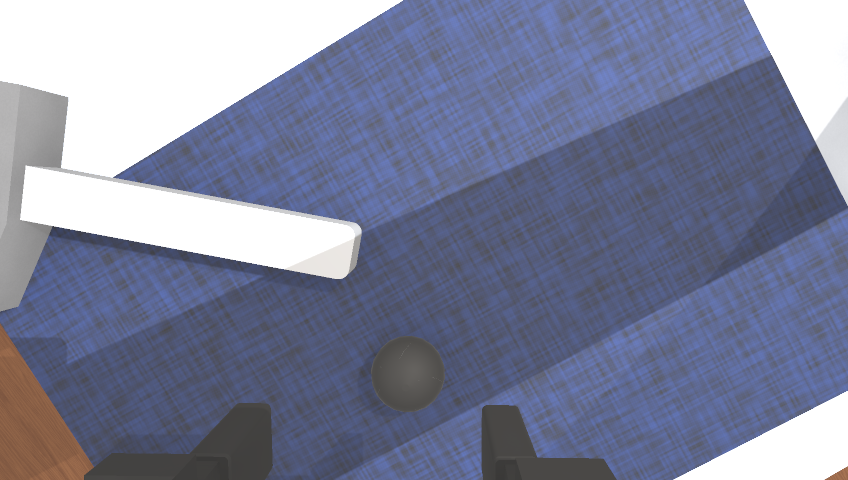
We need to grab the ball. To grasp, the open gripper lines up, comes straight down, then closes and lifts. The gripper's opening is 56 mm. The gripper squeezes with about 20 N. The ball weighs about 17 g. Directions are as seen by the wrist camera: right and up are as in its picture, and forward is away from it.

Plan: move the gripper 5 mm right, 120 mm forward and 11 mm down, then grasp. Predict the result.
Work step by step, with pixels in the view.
Open fingertips: (354, 364) and (463, 365)
Their height above the table: 19 mm
Way in: clear.
The fingers overlap it by 18 mm from their tips.
Width at the pads: 37 mm
Once gripped, the pads press on it about 5° from head-on.
Weight: about 17 g
Center of mass: (408, 373), 5 mm horizontally from the middle of where it's gripped
The pads can hold that.
Answer: It's held firmly, and lifts cleanly.

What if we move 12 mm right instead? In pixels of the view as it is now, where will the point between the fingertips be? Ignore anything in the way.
(422, 437)

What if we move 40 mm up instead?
(376, 286)

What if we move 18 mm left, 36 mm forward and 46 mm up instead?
(332, 258)

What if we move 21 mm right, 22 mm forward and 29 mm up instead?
(448, 317)
